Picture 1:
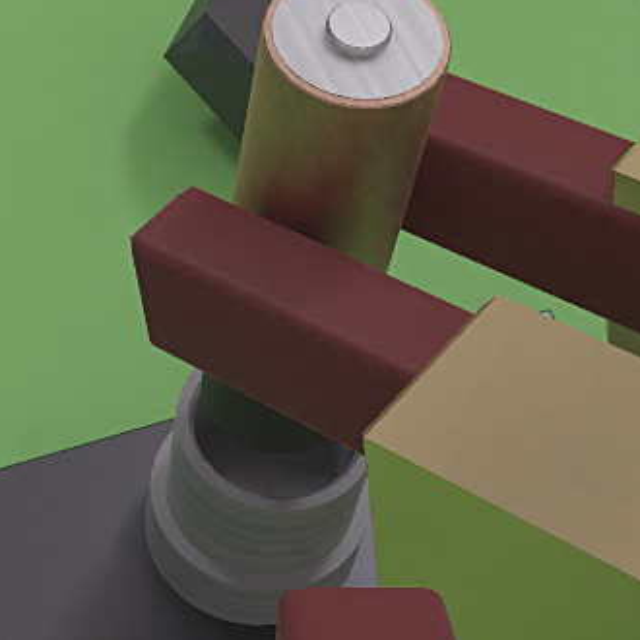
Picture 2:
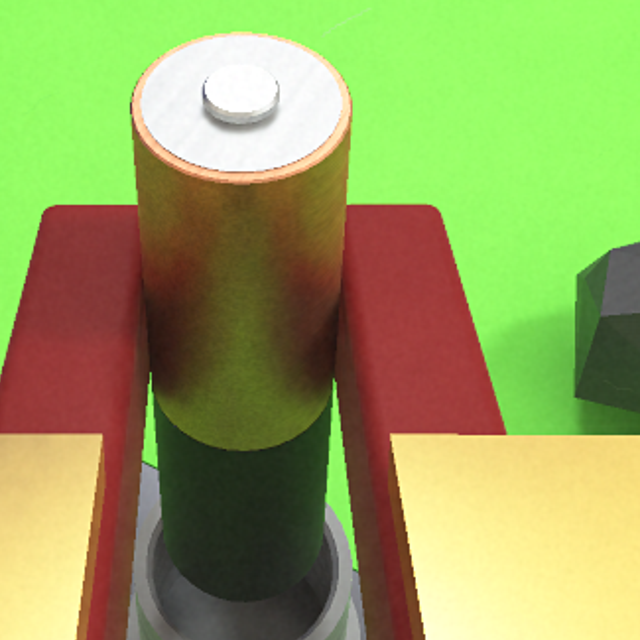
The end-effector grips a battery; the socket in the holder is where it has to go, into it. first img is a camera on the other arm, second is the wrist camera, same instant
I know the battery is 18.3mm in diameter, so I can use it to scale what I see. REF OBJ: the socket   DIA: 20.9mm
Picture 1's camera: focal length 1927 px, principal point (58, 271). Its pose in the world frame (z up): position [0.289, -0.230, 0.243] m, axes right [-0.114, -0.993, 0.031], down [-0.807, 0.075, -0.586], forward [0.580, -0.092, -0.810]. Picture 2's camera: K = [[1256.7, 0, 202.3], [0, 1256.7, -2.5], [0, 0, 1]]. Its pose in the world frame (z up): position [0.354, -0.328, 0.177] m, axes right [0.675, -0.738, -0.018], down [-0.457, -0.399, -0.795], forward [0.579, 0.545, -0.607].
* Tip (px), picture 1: (274, 391)
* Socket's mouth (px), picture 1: (276, 422)
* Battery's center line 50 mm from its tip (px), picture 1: (334, 133)
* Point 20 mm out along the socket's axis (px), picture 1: (297, 333)
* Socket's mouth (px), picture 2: (242, 561)
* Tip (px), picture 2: (242, 524)
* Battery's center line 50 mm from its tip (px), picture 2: (241, 224)
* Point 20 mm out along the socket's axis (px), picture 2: (242, 462)
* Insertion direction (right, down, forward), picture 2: [0.02, 0.79, 0.61]
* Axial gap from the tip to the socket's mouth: 5.8 mm
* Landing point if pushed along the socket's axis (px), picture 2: (242, 550)
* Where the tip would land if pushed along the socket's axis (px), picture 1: (268, 415)

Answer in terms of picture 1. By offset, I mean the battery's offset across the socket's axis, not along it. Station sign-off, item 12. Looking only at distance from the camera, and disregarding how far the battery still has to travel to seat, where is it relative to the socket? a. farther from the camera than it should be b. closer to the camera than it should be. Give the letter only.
a

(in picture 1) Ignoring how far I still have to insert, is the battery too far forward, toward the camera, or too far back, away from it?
It's too far back.

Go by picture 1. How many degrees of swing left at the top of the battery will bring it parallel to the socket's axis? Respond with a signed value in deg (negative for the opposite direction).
0

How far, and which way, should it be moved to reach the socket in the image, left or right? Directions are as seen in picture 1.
1.1 mm right

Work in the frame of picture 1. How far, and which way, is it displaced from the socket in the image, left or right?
1.1 mm left

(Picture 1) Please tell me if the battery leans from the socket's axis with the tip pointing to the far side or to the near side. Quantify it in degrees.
0 degrees

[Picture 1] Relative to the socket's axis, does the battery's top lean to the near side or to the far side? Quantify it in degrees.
0 degrees
